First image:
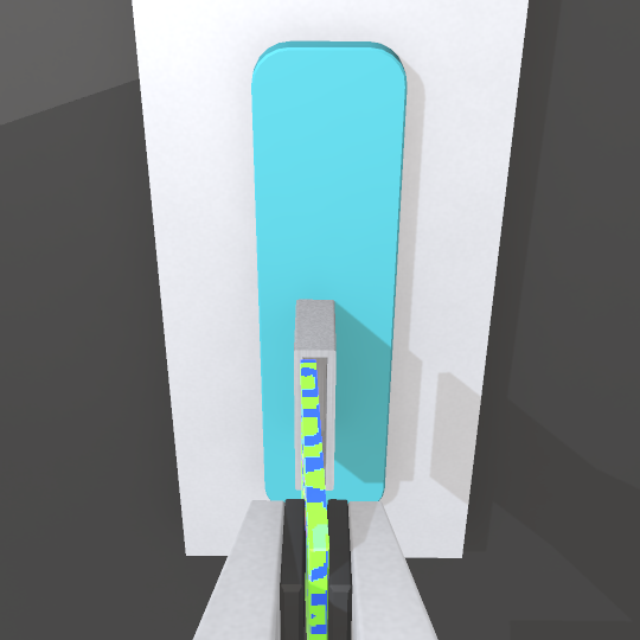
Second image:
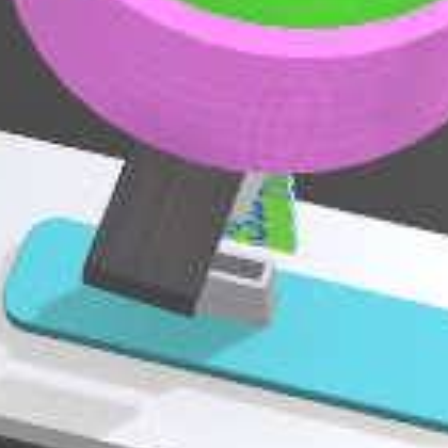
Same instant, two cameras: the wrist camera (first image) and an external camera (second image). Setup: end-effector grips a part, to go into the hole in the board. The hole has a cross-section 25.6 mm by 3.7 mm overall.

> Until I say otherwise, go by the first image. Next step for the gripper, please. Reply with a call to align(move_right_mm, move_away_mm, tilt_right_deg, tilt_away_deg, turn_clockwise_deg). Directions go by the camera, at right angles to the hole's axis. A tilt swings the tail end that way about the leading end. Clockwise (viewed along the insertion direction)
align(1.0, 7.1, -3, 0, 0)

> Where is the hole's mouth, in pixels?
[314, 423]

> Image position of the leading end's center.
[308, 427]

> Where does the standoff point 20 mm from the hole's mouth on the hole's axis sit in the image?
[313, 524]

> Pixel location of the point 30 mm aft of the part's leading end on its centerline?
[317, 612]

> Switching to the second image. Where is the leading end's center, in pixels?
[229, 234]

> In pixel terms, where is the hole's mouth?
[192, 255]

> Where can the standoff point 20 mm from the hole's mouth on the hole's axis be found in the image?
[184, 194]

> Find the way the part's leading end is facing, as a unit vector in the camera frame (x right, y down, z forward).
[-0.01, 0.51, 0.86]

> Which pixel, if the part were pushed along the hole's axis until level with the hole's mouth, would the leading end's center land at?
[232, 260]

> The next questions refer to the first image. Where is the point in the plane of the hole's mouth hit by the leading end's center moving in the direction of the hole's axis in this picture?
[309, 387]

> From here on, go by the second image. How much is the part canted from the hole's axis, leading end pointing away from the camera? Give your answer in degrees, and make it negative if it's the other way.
+3

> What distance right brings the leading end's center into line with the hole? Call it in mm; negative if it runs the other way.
-7

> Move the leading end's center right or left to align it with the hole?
left

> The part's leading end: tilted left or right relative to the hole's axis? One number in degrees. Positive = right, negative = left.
+1

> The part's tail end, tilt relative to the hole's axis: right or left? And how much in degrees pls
left, 1 deg
